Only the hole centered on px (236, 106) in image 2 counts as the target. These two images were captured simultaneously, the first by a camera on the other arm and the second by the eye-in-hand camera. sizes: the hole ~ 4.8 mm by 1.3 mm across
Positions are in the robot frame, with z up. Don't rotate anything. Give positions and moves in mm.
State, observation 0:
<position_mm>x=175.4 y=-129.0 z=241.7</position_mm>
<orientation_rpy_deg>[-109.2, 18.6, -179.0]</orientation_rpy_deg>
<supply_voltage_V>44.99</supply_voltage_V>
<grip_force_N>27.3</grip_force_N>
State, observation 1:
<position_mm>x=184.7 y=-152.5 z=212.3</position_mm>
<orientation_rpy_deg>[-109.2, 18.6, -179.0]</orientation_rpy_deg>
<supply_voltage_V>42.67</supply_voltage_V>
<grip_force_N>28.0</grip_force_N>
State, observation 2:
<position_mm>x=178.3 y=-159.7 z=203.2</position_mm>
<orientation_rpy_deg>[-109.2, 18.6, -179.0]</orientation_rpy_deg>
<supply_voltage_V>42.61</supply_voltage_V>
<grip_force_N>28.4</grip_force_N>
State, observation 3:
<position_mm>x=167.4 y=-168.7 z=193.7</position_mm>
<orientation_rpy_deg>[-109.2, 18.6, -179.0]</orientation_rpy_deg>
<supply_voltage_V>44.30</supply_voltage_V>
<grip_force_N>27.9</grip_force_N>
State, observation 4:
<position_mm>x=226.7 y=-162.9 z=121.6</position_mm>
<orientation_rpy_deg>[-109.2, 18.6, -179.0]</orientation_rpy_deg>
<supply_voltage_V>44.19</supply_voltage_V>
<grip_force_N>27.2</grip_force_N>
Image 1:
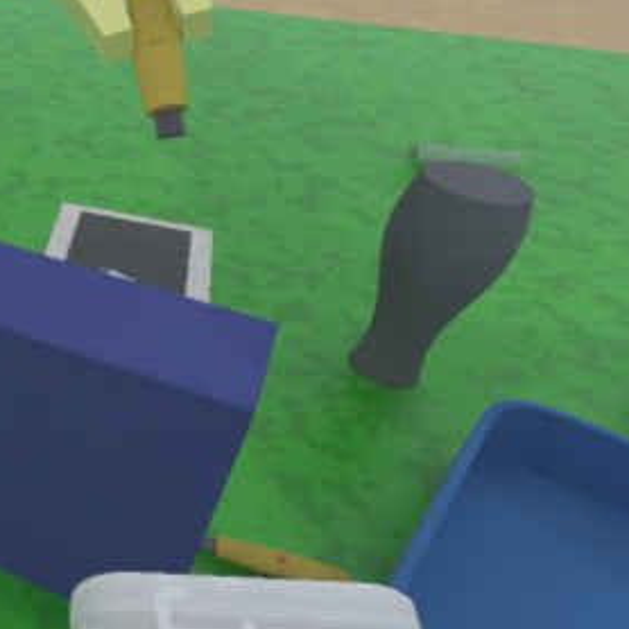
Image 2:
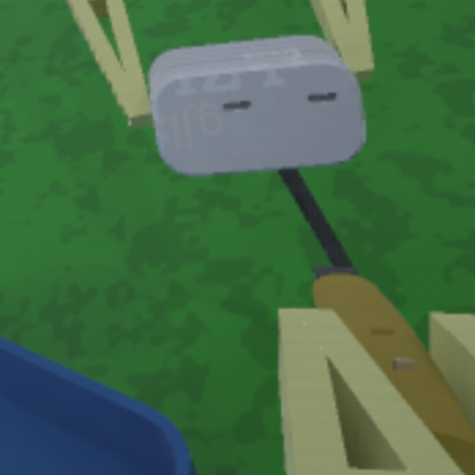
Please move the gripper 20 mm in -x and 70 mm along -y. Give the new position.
x=206.7 y=-232.9 z=121.6
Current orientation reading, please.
[-109.2, 18.6, -179.0]
